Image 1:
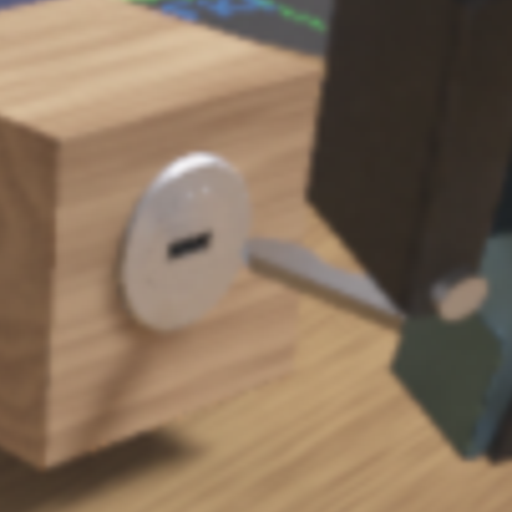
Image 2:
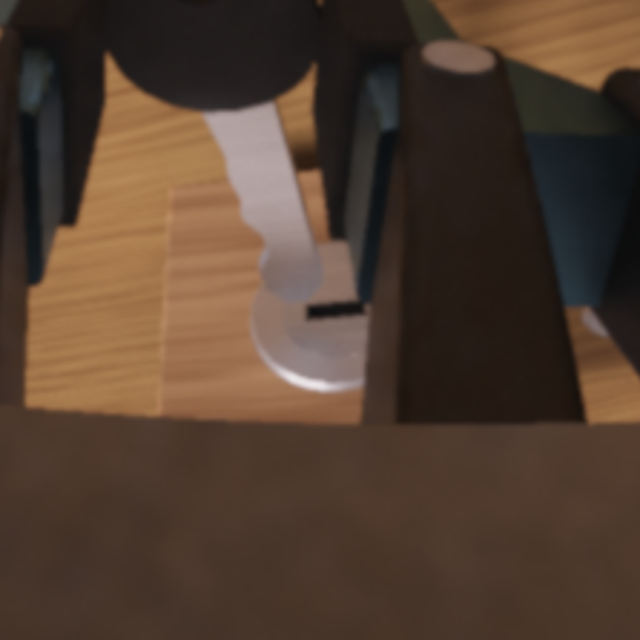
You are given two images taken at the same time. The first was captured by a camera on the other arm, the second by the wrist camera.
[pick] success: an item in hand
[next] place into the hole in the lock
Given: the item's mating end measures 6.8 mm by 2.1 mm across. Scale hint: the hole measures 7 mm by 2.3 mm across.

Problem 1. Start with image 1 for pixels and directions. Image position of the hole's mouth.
(188, 246)
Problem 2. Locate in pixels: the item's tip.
(247, 246)
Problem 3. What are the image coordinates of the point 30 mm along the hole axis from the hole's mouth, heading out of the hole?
(398, 336)
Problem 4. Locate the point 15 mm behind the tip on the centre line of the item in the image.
(356, 291)
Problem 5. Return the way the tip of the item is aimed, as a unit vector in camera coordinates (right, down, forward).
[-0.66, -0.32, 0.68]
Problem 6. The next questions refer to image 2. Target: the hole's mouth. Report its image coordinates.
(336, 310)
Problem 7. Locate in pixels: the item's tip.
(296, 294)
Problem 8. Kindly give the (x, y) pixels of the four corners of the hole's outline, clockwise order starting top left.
(305, 304), (365, 298), (366, 315), (306, 321)
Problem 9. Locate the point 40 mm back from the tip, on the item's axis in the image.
(215, 34)
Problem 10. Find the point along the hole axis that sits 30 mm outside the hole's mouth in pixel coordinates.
(310, 143)
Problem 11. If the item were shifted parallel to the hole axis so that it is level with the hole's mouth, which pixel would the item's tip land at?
(301, 317)
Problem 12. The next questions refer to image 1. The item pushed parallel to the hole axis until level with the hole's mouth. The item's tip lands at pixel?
(215, 232)
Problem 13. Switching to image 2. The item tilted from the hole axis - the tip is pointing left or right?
right
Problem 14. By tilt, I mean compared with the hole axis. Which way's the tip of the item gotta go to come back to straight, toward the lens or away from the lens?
Away
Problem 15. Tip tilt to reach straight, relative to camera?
2° away from the camera.
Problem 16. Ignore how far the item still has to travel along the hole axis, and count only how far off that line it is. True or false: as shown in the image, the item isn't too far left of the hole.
False
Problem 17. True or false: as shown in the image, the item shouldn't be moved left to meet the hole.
True
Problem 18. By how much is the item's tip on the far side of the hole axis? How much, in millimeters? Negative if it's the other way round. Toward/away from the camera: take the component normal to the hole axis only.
-0.2
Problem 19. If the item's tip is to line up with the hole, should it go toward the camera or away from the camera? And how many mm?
away, 0.2 mm
